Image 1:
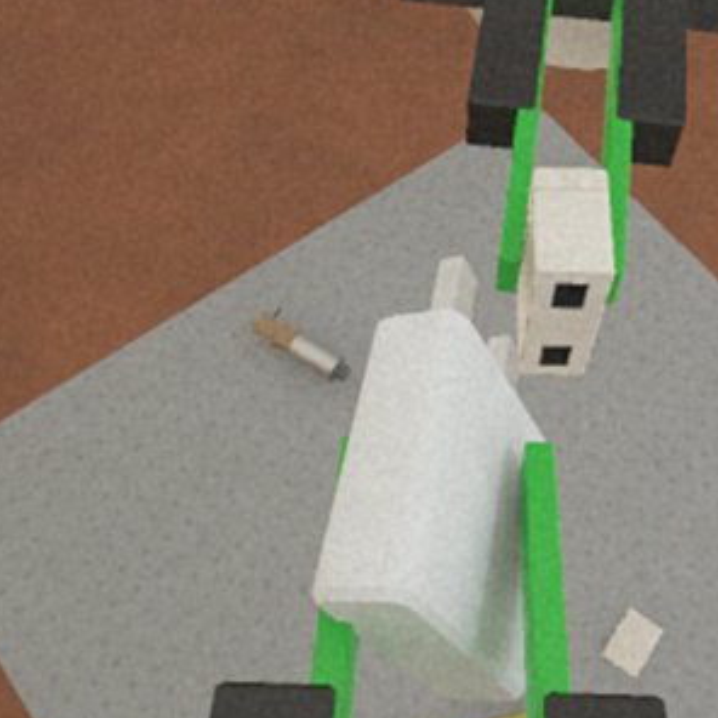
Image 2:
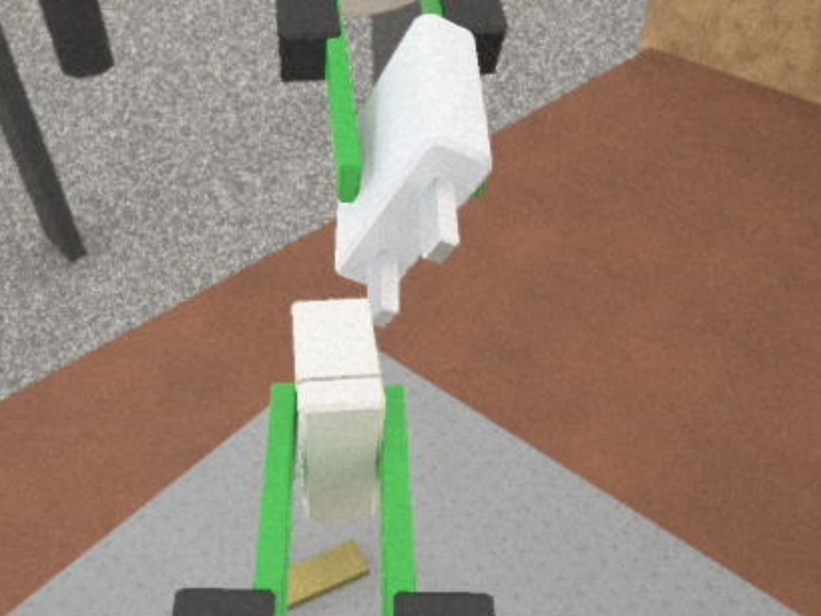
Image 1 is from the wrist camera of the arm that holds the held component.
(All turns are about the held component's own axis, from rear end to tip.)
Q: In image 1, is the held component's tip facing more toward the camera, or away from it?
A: away
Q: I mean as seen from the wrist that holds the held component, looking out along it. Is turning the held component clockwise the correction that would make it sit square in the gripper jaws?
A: yes
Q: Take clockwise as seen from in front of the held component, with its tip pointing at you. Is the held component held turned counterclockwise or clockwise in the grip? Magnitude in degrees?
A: clockwise, 24°
